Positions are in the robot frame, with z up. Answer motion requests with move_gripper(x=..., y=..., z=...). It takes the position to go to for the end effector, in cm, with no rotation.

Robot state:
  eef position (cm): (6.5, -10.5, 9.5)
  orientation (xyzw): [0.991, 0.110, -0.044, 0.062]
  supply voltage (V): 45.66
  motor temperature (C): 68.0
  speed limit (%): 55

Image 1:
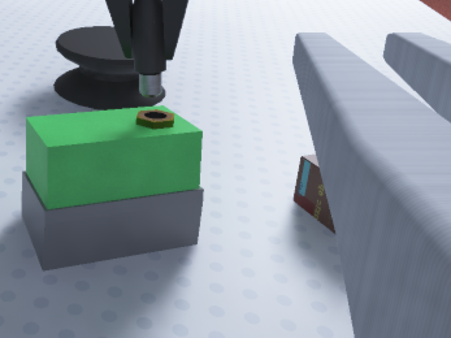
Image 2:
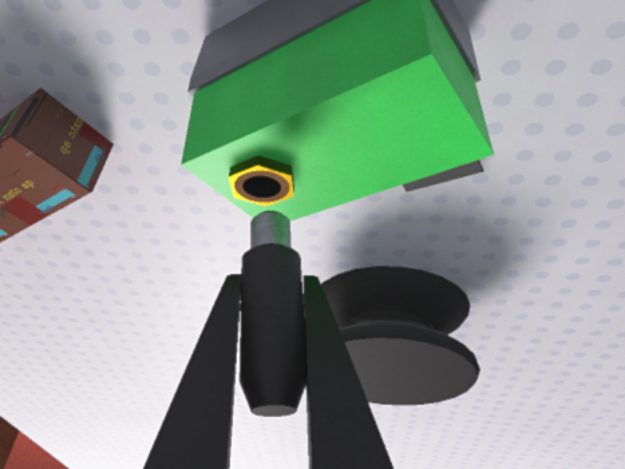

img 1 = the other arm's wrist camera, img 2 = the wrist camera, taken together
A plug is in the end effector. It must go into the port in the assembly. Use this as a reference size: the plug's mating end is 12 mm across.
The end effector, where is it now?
(6.5, -10.5, 9.5)
